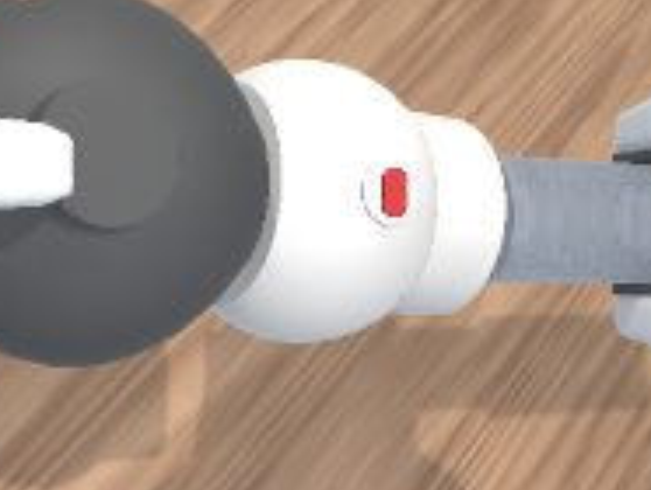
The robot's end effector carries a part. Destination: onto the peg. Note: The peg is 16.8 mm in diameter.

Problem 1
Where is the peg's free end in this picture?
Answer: (479, 219)
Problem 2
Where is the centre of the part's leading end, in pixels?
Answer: (442, 217)
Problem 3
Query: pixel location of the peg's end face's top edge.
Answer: (481, 154)
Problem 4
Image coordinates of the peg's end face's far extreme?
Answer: (447, 218)
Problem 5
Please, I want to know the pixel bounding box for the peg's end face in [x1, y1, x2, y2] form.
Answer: [447, 154, 514, 283]
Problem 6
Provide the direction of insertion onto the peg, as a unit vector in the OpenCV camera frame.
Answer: [0.84, 0.00, 0.54]
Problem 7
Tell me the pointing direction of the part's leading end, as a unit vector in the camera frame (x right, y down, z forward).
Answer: [0.75, 0.06, 0.66]
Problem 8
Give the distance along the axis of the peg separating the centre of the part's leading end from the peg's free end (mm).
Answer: 9
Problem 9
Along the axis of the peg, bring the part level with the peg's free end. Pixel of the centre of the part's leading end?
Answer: (506, 219)
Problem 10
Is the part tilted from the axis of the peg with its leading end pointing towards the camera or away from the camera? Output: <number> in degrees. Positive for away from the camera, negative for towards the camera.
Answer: 9
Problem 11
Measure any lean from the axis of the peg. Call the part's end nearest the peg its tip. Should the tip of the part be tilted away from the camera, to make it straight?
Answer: No
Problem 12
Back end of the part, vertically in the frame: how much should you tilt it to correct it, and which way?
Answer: 4°, down
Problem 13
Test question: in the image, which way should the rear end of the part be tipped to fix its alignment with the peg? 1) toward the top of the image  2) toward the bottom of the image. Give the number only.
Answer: 2
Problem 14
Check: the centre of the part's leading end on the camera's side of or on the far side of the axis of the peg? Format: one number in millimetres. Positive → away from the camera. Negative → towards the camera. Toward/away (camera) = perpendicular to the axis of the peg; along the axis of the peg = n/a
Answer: -7
